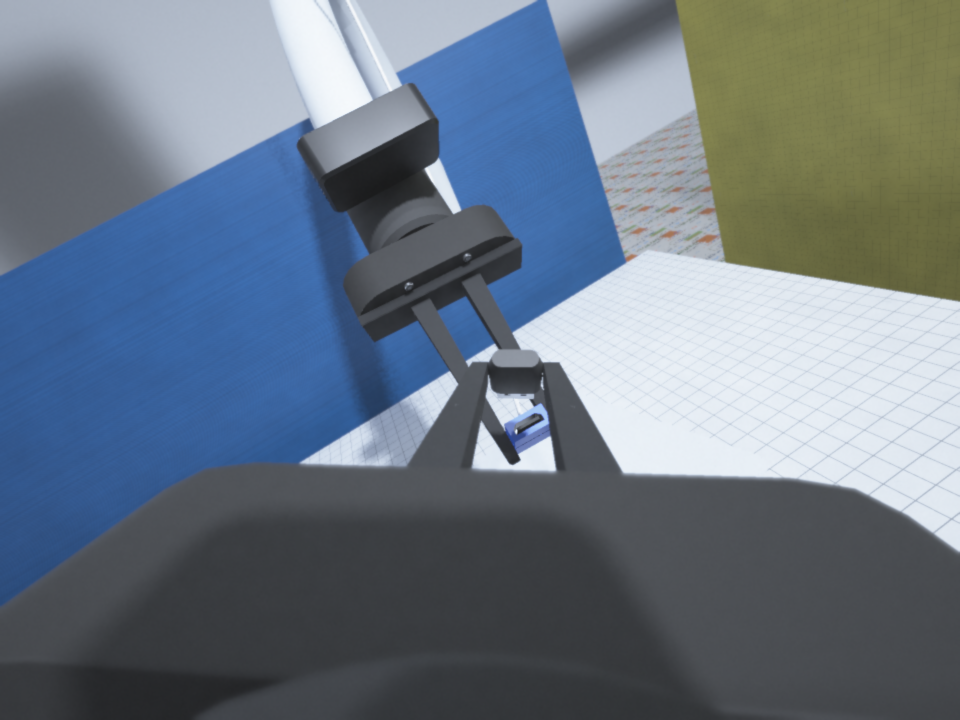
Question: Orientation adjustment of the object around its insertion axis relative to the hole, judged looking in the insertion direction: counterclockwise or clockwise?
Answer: counterclockwise
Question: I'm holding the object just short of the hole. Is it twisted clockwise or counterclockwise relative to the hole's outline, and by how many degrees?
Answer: Clockwise, 30.4 degrees.
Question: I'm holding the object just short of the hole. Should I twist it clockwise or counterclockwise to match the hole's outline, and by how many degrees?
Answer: Counterclockwise, 30.4 degrees.
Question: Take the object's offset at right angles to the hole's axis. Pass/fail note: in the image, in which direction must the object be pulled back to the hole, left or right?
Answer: Right
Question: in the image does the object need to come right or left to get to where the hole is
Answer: right
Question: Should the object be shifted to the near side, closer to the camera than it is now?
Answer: Yes
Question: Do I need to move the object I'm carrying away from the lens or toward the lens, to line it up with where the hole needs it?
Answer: I need to move it toward the lens.
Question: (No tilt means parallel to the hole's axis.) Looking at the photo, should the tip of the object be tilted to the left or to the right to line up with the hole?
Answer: To the right.
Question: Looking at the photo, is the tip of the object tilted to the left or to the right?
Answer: To the left.
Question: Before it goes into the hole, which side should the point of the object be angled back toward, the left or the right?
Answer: It should be angled back toward the right.
